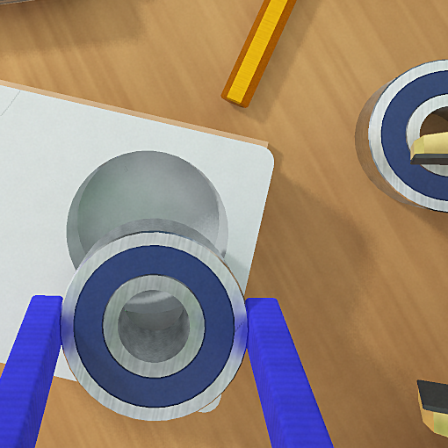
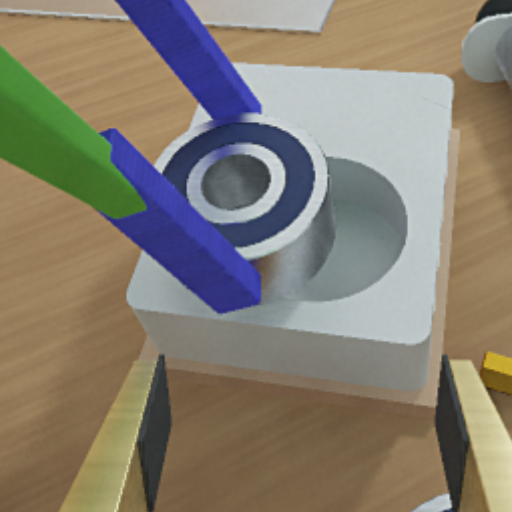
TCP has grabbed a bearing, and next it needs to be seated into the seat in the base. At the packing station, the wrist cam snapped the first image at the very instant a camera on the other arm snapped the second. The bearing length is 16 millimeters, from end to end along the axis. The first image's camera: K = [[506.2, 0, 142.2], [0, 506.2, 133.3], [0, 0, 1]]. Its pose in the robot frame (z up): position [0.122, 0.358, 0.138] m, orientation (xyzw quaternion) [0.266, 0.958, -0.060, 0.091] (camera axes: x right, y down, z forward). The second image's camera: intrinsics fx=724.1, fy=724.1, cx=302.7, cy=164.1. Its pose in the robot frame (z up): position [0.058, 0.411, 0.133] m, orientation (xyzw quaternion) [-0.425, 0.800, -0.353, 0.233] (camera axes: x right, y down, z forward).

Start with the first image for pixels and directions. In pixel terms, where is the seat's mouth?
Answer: (147,231)
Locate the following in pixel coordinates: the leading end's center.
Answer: (153,299)
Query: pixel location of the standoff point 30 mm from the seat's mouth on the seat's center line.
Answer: (144,264)
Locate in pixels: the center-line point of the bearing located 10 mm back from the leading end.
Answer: (153,315)
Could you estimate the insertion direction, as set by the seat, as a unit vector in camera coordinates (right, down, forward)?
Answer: [0.02, 0.02, 1.00]
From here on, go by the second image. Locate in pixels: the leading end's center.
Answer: (250,229)
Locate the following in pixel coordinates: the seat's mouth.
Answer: (320,224)
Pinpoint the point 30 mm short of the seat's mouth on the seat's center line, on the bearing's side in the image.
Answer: (303,123)
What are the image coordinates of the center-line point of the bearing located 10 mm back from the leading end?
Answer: (241,199)
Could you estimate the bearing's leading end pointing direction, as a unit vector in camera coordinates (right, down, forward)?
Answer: [0.11, 0.63, 0.77]
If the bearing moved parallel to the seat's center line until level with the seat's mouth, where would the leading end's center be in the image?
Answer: (252,236)
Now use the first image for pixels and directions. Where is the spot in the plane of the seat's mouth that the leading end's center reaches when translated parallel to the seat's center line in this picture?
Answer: (153,296)
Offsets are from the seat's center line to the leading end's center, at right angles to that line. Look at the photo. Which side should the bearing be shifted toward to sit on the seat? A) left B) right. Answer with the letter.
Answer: A
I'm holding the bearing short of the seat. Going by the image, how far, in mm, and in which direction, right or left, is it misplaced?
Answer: 1 mm, right
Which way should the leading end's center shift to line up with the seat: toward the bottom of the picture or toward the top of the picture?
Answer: up
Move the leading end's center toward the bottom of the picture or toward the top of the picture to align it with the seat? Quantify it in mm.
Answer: up, 14 mm
